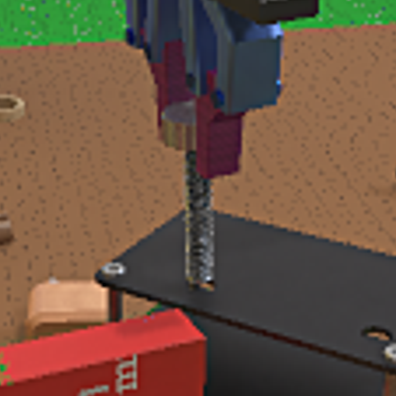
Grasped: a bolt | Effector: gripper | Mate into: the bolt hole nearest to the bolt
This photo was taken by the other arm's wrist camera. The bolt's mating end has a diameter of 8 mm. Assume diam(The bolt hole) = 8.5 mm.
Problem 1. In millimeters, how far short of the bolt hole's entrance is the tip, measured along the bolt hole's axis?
3 mm
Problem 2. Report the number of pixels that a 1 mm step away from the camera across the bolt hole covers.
1.6
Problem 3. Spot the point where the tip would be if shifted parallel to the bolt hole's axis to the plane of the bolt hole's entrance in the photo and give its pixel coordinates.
[199, 286]
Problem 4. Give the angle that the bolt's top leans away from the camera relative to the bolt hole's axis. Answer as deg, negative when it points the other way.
-1
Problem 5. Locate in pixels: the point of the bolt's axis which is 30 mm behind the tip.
[197, 185]
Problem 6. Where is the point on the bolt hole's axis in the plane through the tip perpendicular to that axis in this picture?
[202, 275]
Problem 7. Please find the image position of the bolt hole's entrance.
[201, 284]
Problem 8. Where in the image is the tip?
[199, 277]
